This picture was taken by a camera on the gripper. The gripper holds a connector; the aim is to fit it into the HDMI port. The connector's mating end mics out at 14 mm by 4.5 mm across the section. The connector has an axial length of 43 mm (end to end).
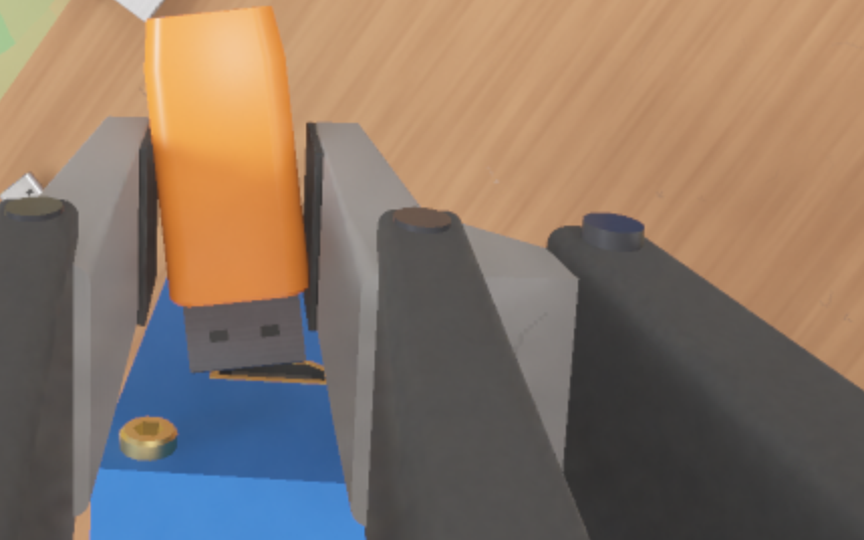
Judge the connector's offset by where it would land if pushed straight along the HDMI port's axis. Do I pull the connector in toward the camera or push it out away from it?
Push it out away from the camera, 16 mm.
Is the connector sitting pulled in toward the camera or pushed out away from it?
Pulled in toward the camera, 16 mm.
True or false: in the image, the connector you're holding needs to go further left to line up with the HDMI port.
False
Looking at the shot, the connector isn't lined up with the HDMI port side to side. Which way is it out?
Left
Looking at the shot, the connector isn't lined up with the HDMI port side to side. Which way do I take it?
Right
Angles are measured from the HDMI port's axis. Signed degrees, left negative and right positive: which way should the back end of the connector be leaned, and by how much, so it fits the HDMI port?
+8°
